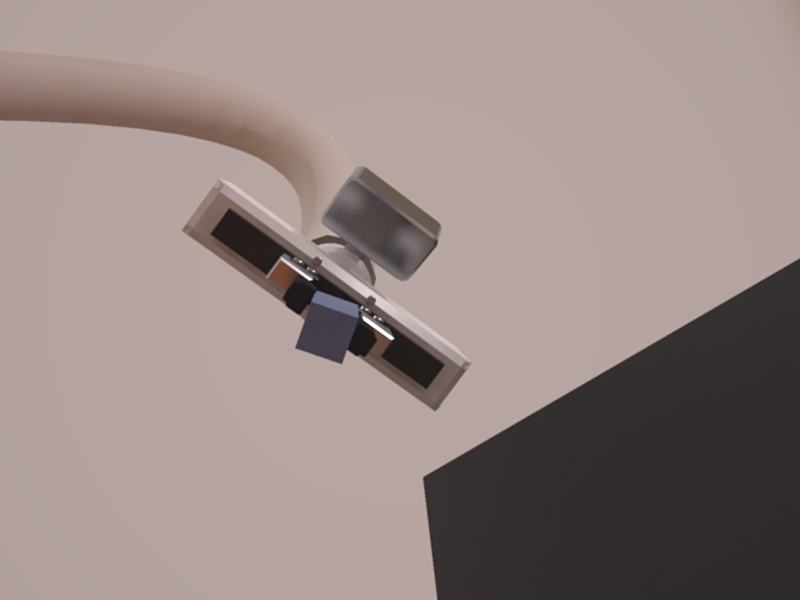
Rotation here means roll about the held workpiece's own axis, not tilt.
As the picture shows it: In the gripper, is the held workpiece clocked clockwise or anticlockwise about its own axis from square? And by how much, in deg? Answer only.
Anticlockwise, 17°
